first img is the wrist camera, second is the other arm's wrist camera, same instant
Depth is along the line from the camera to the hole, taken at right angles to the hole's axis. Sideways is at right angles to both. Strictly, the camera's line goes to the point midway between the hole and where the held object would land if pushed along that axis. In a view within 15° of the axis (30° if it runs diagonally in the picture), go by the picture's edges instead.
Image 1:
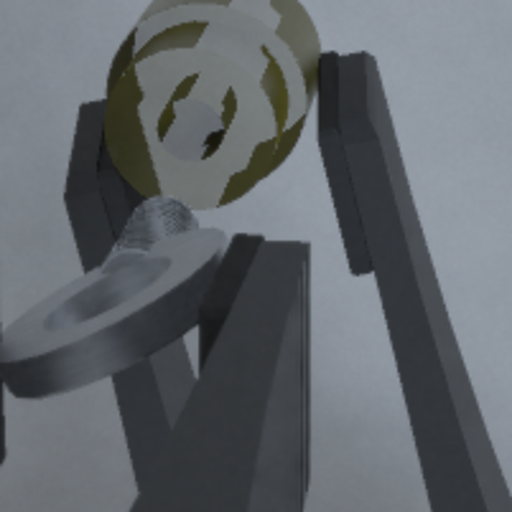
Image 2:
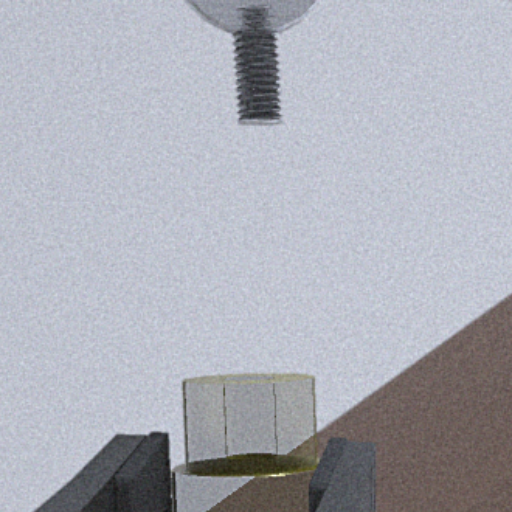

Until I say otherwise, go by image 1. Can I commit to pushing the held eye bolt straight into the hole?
Not yet. Shift the held eye bolt 2 mm to the left and 1 mm further from the camera. Then guide it straight in.
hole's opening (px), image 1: (190, 130)
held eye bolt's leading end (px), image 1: (165, 226)
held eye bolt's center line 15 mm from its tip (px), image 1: (126, 298)
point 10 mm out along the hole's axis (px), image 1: (172, 165)
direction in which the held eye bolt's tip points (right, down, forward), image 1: [-0.05, -0.31, 0.95]
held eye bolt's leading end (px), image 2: (260, 124)
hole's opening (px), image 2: (248, 378)
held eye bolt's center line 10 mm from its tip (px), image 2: (254, 28)
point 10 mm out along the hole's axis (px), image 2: (245, 285)
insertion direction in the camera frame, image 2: [0.01, 0.99, 0.10]
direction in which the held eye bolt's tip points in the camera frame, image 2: [0.03, 0.99, 0.10]
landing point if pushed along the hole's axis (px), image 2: (269, 377)
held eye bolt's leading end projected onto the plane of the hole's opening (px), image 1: (216, 124)
